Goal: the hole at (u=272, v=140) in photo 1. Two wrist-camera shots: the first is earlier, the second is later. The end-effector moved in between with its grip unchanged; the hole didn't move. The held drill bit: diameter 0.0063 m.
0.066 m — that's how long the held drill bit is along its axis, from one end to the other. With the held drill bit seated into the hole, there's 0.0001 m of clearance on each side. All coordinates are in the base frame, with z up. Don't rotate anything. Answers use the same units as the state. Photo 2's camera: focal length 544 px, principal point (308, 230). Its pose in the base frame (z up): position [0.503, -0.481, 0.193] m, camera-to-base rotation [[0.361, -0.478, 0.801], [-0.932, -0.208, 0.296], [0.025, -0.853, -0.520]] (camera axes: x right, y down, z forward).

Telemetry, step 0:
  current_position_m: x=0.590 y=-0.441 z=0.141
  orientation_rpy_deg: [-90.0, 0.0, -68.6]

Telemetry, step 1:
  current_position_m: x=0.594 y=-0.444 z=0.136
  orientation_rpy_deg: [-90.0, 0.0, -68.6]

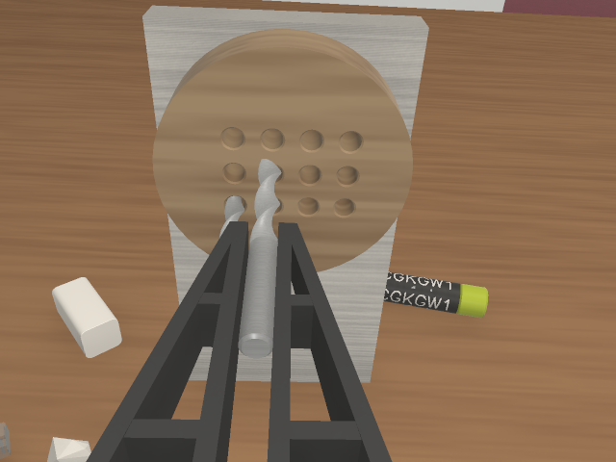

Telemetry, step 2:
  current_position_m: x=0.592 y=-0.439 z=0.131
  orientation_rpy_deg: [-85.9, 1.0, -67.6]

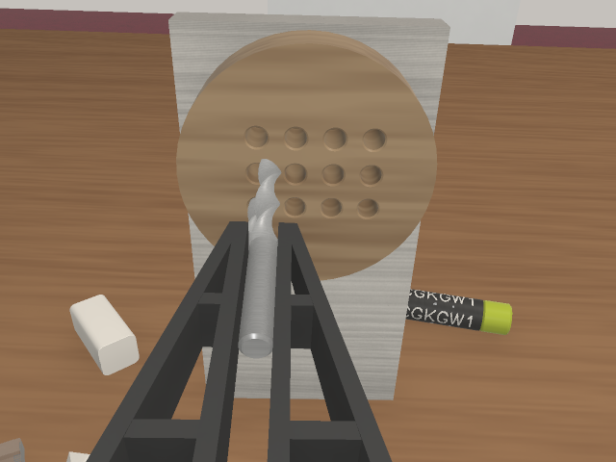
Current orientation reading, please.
[-85.9, 1.0, -67.6]

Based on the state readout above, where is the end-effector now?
x=0.592 y=-0.439 z=0.131
